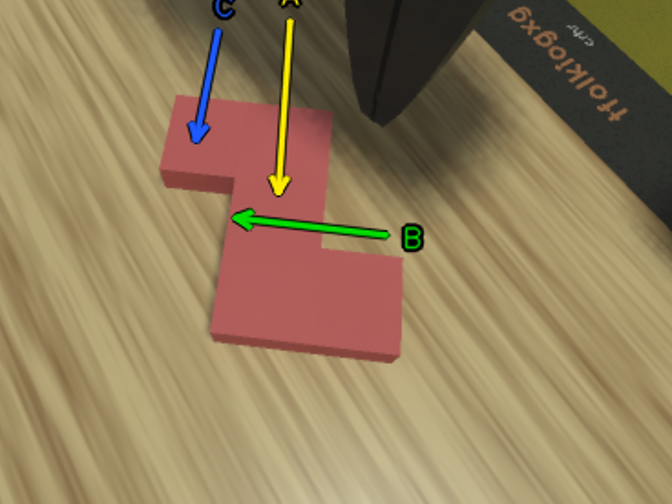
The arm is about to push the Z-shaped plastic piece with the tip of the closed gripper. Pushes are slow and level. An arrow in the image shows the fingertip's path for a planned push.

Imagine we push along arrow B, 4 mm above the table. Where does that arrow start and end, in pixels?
From (386, 235) to (235, 217)

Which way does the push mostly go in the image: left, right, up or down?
left

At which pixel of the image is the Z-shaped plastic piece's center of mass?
(276, 220)

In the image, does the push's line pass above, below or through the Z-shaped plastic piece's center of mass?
Through it

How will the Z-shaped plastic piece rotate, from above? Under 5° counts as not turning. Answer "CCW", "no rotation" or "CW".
no rotation
